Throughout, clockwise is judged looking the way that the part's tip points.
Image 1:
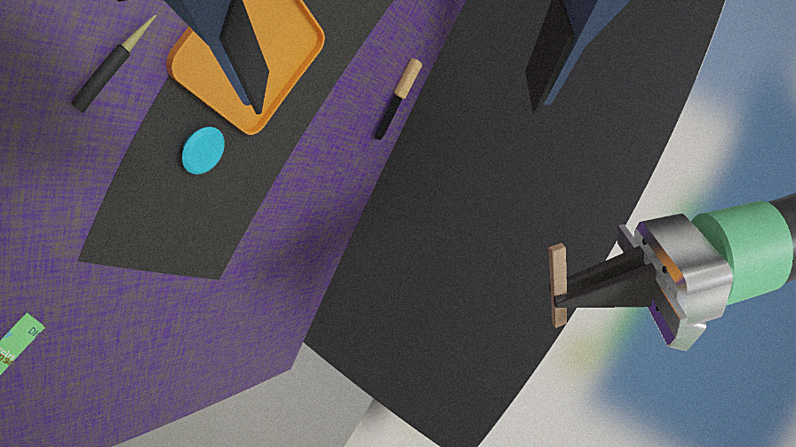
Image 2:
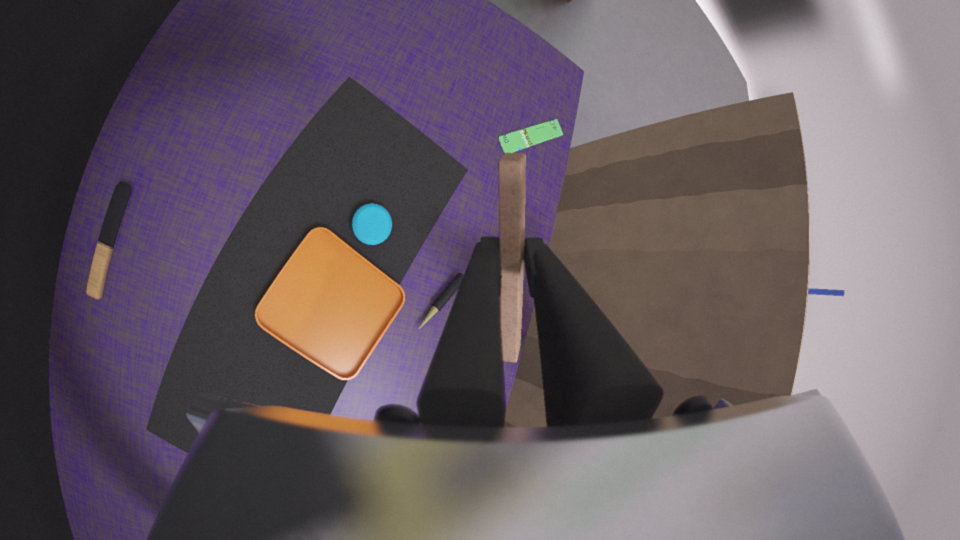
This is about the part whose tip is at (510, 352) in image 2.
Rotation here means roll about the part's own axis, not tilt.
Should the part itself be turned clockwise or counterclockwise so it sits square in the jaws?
counterclockwise
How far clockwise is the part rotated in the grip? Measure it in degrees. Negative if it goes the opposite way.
+12
